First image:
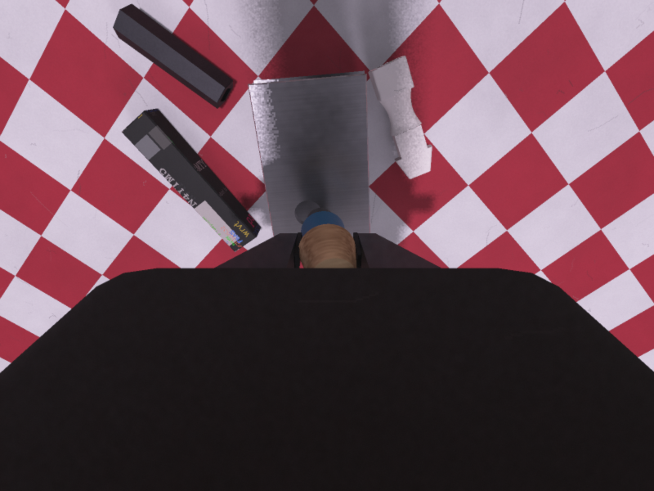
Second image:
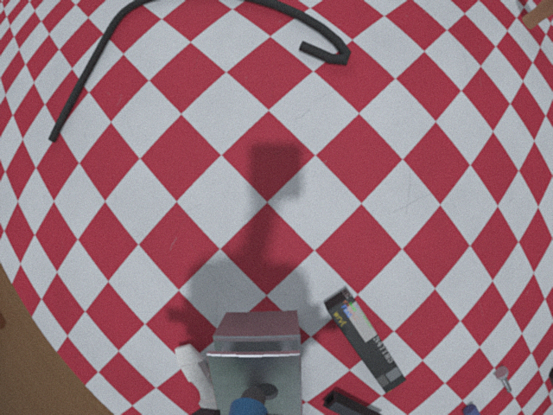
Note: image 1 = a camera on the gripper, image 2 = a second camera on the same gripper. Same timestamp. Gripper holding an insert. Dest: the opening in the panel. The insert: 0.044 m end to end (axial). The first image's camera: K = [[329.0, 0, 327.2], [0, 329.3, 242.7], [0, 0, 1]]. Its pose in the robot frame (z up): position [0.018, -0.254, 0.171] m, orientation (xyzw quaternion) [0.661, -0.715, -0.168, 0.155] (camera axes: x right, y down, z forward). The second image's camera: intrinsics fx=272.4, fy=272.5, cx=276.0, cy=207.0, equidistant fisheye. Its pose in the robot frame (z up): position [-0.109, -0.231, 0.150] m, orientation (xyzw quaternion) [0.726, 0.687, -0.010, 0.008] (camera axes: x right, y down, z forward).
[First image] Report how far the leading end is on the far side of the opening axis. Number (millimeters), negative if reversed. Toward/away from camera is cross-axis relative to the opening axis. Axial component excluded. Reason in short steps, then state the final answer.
The first image: leading end at (319, 217), opening at (308, 213)
The second image: leading end at (255, 393), opening at (266, 391)
Let g be the gap along the axis, d the offset away from the first image's camera, and s the offset to the right in the first image
s ≈ 4.6 mm
In the first image it looks 0.9 mm out along the axis: 0.37 g + 0.93 d - 0.04 s = 0.9
In the second image it looks 1.1 mm out along the axis: 0.63 g - 0.78 d - 0.04 s = 1.1
Solving: g = 2.3 mm, d = 0.2 mm
Answer: 0.2
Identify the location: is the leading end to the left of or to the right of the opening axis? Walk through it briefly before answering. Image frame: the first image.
Leading end at (319, 217), opening at (308, 213)
Gap along the axis ≈ 2.3 mm
Pushed straight in, it lands at (319, 215)
Its miss has a component of 11.7 px right
Scale that way ≈ 2.53 px/mm
Offset = 11.7 / 2.53 = 4.6 mm
Answer: right
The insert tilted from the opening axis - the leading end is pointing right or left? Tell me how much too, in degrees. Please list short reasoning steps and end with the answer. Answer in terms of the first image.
Leading end at (319, 217)
30 mm back along its center line: (328, 254)
If it were straight, that would be at (317, 254)
The difference has a component of 10.5 px right
At about 3.24 px/mm, that's 10.5 / 3.24 = 3.2 mm
Its rear end leans asin(3.2 / 30) = 6° that way, so its leading end points left
Answer: left, 6°
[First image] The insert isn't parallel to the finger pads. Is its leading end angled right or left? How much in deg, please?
left, 6°
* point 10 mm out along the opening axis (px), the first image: (306, 223)
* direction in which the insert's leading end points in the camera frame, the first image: [-0.11, -0.45, 0.89]
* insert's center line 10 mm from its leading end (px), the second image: (250, 406)
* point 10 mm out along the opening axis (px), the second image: (264, 405)
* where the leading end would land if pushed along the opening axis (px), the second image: (255, 390)
